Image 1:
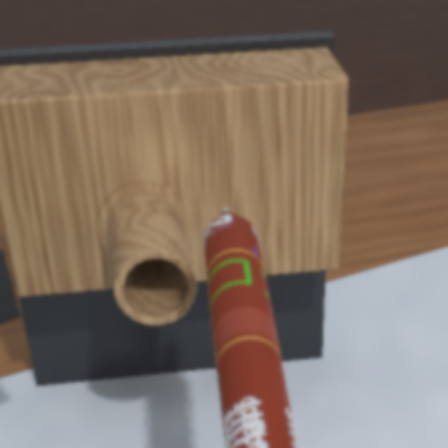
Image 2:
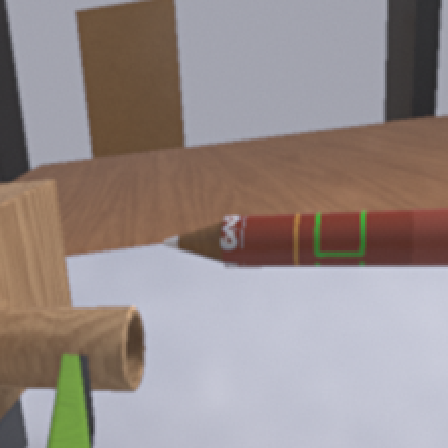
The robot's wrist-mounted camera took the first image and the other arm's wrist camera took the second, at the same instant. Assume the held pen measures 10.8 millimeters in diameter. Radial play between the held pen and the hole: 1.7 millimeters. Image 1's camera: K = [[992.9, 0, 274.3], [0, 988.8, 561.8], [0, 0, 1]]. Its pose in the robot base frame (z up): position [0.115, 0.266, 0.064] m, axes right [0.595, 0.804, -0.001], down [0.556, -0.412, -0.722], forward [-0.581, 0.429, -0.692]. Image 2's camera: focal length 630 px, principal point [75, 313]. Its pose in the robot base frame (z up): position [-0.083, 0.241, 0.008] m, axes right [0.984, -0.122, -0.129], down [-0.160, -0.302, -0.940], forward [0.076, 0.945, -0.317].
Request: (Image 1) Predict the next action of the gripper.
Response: Swing the held pen's tail end 5° to the right, pivoting on its leading end. Shift the held pen 19 mm to the left and 16 mm away from the viewer. Then slide it straight in.
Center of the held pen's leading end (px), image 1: [226, 210]
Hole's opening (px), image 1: [156, 289]
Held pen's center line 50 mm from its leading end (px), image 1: [245, 339]
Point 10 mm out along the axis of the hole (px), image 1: [160, 312]
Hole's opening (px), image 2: [135, 349]
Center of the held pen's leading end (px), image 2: [164, 243]
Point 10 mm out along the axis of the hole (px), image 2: [182, 349]
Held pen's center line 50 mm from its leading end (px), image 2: [420, 237]
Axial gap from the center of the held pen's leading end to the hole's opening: 5 mm
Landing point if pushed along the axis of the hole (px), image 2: [143, 244]
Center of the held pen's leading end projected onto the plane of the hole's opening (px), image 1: [222, 200]
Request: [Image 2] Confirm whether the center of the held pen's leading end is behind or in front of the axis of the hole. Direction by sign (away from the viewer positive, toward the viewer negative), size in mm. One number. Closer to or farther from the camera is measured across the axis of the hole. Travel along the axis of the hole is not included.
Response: 9
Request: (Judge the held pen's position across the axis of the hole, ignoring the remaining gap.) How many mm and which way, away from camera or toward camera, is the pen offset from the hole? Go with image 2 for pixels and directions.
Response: 9 mm away from the camera.
